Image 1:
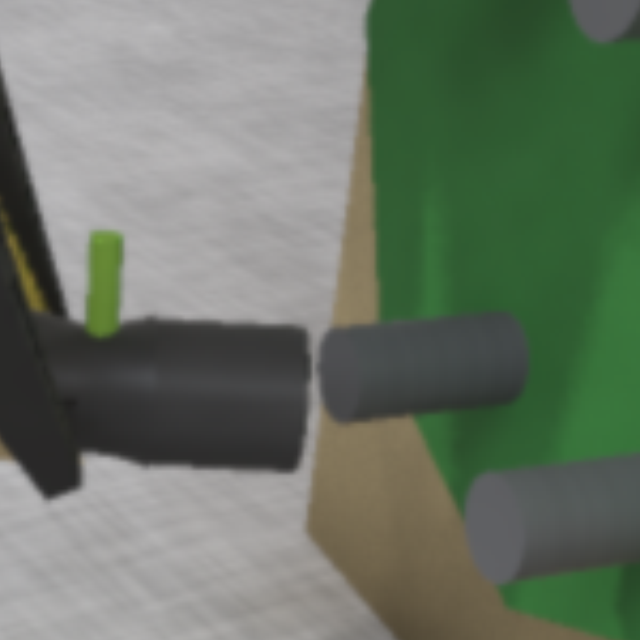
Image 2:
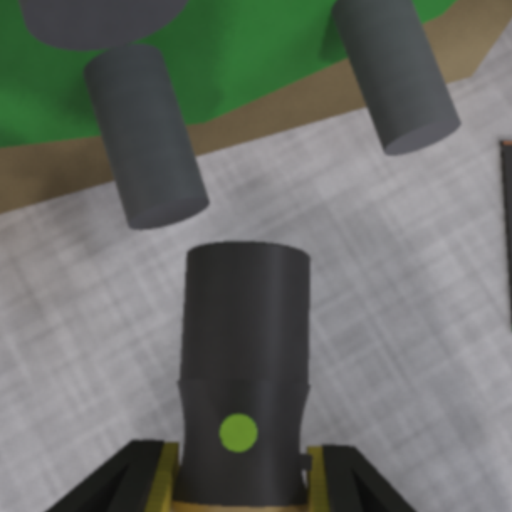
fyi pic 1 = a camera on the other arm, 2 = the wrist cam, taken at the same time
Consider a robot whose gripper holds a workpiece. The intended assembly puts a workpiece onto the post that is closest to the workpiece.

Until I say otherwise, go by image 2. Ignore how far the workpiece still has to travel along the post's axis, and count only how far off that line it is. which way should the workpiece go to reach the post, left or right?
left
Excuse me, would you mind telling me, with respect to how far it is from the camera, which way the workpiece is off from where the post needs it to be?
Too near the camera
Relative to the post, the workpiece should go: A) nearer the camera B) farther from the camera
B
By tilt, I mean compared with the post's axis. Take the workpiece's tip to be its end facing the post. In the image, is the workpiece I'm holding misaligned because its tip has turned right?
Yes
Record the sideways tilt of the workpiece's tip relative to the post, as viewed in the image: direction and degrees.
Right, 20°
